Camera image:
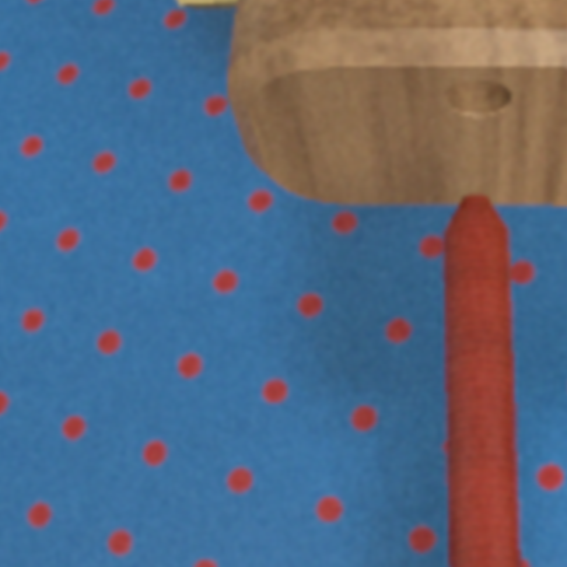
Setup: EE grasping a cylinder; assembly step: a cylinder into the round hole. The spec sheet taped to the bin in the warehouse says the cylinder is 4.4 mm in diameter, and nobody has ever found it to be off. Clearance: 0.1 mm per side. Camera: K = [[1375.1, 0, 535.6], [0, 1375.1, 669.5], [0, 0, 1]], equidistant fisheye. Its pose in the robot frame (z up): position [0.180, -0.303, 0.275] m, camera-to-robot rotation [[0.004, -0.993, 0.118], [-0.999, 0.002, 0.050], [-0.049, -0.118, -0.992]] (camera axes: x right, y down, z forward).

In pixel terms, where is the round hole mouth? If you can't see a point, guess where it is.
(478, 98)
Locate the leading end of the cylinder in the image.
(475, 200)
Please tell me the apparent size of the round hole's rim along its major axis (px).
65 px
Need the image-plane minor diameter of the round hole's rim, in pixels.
34 px
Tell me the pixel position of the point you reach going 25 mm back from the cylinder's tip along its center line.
(484, 559)
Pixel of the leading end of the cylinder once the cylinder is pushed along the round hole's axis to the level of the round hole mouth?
(478, 83)
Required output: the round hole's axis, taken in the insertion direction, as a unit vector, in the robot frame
[1.00, 0.00, -0.05]
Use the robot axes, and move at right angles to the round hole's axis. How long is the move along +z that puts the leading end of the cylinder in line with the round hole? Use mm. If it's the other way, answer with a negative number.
-2.0
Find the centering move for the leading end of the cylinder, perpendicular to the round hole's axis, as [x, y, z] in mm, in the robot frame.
[-0.1, 0.2, -2.0]
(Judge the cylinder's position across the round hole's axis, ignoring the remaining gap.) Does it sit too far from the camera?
No.
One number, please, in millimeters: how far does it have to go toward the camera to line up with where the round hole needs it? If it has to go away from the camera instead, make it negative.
-2.0 mm
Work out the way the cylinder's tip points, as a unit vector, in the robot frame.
[1.00, 0.04, -0.07]
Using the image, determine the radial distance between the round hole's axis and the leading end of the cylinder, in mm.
2.0 mm
